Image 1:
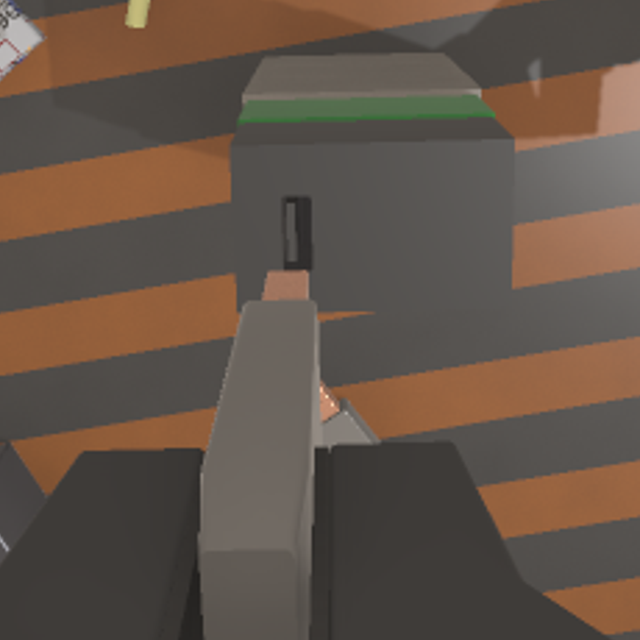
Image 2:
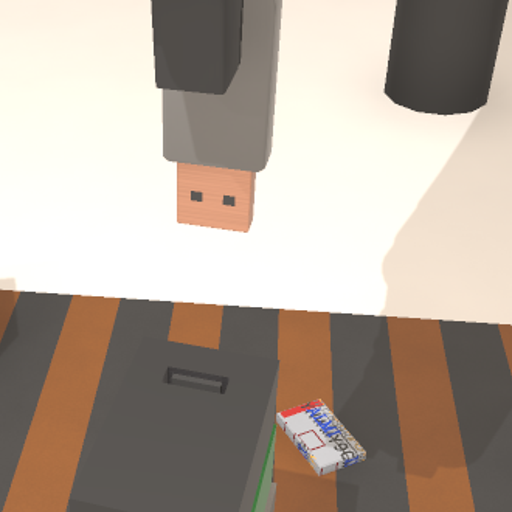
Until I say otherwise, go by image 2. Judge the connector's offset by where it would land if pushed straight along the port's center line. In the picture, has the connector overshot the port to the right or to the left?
It has overshot to the right.
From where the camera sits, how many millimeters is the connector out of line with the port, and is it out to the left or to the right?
3 mm, to the right
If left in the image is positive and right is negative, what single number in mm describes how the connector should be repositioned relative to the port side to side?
+3 mm
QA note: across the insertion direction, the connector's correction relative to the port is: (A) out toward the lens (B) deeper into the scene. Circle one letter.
B
